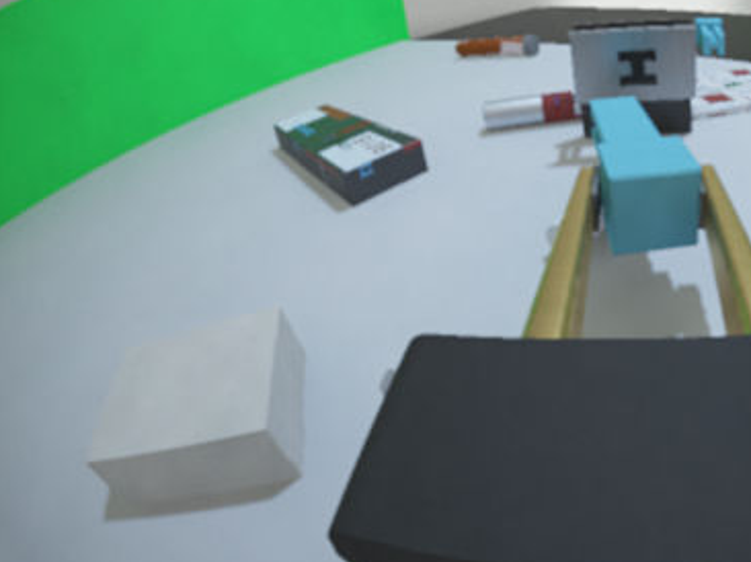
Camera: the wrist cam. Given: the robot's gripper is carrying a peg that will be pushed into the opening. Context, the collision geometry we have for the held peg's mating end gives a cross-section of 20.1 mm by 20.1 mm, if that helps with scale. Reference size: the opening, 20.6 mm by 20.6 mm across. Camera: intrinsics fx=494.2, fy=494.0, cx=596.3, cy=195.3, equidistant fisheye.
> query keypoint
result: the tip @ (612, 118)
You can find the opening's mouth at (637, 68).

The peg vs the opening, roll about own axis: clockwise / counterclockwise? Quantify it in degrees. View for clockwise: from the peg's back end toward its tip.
Clockwise, 1°
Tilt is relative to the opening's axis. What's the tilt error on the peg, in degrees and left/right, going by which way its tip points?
10° left
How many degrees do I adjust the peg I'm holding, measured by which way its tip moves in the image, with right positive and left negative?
10°
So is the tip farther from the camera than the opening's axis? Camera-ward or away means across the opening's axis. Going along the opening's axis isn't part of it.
Yes
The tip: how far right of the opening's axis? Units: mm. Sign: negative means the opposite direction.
-12.2
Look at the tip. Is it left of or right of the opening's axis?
Left
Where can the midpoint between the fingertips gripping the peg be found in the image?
(646, 181)
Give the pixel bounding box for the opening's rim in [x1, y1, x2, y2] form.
[618, 49, 657, 87]
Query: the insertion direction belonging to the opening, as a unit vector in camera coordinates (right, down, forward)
[0.06, -0.49, 0.87]
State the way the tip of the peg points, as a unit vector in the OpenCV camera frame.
[-0.12, -0.47, 0.88]
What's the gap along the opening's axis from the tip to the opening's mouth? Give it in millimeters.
Can't tell exactly when looking along the axis: roughly 29 to 58 mm. A side view would help.
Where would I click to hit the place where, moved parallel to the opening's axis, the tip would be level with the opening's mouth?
(615, 90)
